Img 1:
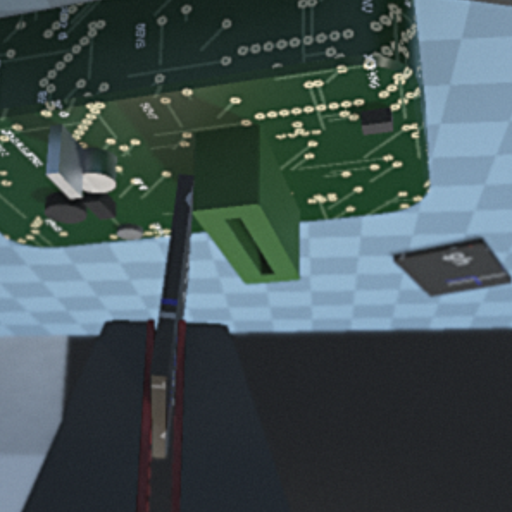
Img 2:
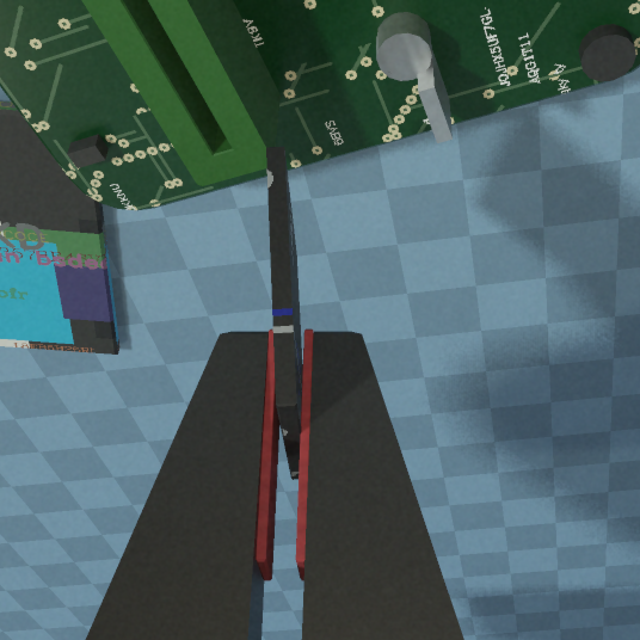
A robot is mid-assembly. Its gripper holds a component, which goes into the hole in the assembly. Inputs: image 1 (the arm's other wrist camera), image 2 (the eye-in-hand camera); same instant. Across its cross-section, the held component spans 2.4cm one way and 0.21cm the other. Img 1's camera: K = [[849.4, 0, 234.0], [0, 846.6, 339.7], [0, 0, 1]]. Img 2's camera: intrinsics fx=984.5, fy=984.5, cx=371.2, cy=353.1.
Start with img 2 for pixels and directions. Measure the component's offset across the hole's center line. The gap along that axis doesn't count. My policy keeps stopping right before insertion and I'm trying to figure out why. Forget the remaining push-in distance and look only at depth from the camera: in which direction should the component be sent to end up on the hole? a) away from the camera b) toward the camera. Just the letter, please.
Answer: b
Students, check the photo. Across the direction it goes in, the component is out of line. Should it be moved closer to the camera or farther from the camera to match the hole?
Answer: Closer
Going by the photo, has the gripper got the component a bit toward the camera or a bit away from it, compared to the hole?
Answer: A bit away from the camera, 13.5 mm.
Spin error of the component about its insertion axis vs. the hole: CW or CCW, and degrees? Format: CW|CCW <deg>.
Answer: CW 19
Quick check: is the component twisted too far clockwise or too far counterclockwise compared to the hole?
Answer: clockwise
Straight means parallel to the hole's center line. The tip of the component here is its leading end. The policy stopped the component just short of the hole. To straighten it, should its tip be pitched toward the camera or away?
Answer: Its tip should be pitched away from the camera.
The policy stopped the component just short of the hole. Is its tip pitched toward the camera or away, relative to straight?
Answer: Its tip is pitched toward the camera.
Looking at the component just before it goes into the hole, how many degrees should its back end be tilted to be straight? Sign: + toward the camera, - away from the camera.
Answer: +13°
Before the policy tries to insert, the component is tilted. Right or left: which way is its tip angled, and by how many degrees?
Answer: Left, 7 degrees
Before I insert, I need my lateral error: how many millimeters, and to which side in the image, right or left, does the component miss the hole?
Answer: 14.7 mm, right
